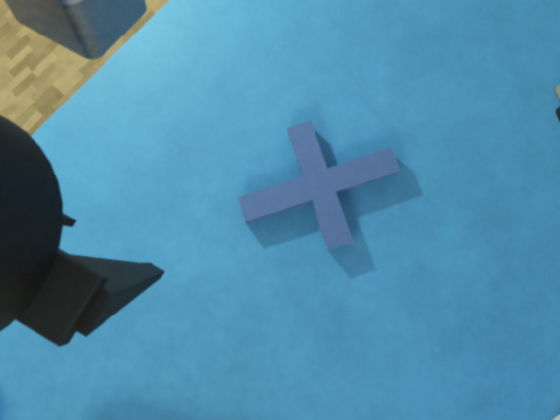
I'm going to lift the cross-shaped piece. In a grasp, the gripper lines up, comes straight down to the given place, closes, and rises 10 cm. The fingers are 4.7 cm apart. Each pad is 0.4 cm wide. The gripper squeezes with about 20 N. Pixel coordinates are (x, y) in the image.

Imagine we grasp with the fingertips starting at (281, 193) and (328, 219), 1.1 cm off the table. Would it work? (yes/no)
no
